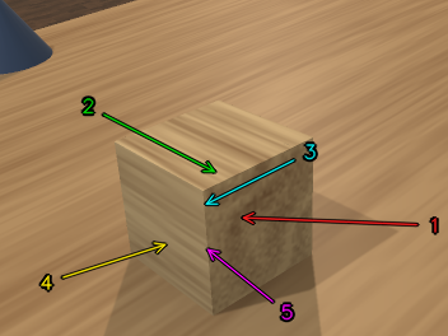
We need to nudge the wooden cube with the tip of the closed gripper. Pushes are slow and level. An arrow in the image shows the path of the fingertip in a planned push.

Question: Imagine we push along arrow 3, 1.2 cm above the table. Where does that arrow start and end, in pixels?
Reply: From (294, 160) to (206, 204)

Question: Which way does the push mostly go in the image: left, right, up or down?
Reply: left

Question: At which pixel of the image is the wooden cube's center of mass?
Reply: (216, 199)

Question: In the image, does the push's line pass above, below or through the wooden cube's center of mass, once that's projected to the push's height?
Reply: Above it

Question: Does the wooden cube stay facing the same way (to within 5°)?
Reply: No
